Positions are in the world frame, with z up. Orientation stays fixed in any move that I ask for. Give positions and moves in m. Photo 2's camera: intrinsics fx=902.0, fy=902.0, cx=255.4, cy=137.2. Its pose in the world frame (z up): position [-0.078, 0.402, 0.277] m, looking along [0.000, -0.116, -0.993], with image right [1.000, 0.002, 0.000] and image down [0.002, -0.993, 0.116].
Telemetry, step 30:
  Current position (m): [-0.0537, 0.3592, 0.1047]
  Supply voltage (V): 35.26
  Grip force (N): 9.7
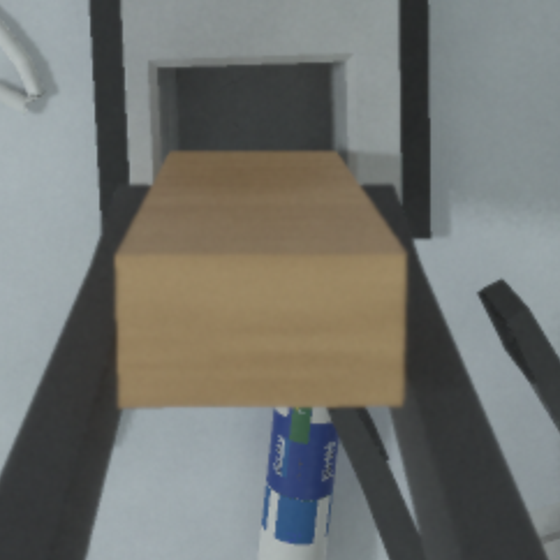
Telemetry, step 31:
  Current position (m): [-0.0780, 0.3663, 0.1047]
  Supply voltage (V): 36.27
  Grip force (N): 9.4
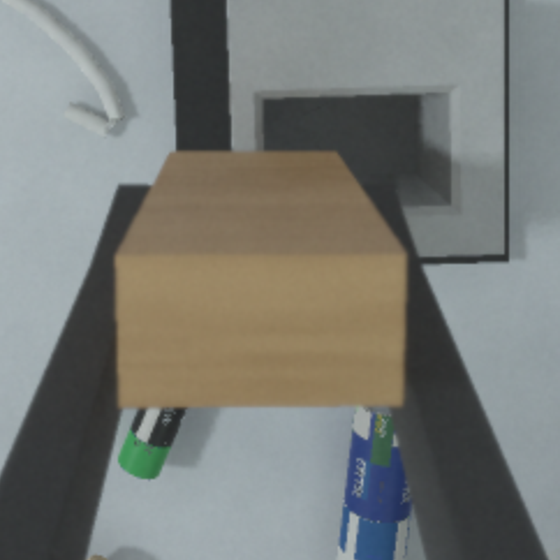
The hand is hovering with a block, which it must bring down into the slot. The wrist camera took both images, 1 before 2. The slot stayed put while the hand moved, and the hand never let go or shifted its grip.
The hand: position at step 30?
[-0.0537, 0.3592, 0.1047]
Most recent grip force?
9.4 N
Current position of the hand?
[-0.0780, 0.3663, 0.1047]
